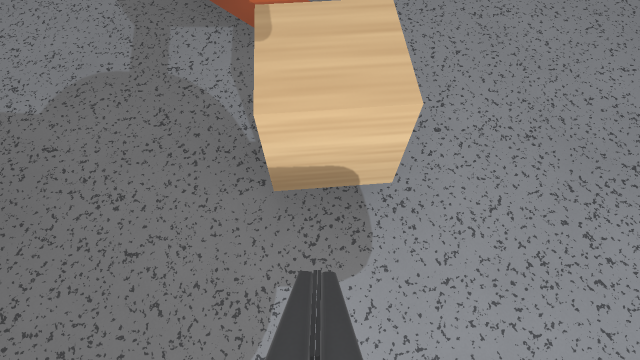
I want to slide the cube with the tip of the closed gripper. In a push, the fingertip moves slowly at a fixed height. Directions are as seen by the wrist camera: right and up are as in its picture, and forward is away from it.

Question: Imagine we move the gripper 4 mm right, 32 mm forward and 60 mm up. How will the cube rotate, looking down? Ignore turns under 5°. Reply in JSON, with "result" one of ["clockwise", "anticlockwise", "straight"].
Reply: {"result": "straight"}
